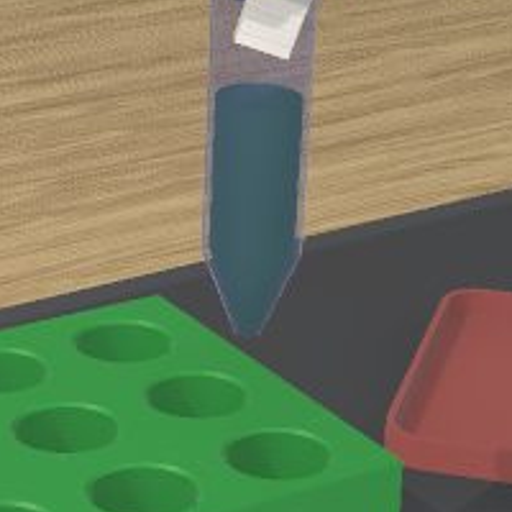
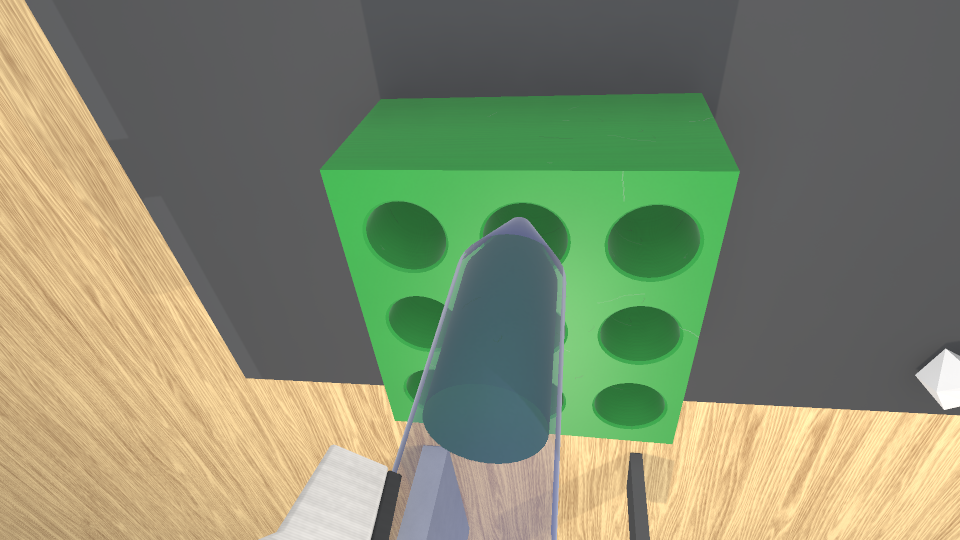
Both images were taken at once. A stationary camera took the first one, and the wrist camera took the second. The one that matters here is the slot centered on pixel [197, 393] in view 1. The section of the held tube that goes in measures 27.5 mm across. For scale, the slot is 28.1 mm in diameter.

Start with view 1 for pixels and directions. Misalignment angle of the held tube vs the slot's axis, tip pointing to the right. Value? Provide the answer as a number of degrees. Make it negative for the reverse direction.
-1
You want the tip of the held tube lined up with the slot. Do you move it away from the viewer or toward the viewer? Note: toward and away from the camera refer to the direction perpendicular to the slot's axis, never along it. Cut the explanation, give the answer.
toward
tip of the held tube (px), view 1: [247, 332]
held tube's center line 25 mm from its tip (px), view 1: [251, 248]
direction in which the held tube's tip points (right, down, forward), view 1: [-0.05, 0.90, 0.44]
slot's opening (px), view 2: [524, 241]
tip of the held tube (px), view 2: [519, 227]
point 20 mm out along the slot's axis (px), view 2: [518, 280]
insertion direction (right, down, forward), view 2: [0.15, -0.61, 0.78]
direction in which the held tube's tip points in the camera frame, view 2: [0.14, -0.60, 0.79]
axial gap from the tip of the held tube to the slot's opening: 15.3 mm
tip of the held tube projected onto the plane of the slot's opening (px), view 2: [524, 200]
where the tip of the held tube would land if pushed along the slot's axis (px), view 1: [246, 382]
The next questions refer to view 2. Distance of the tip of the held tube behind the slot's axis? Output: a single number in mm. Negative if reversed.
-15.5
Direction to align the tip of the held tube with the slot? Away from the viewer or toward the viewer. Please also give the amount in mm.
15.5 mm away
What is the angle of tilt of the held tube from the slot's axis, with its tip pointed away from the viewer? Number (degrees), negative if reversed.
1
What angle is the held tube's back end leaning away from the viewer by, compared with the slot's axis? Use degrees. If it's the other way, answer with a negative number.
-1
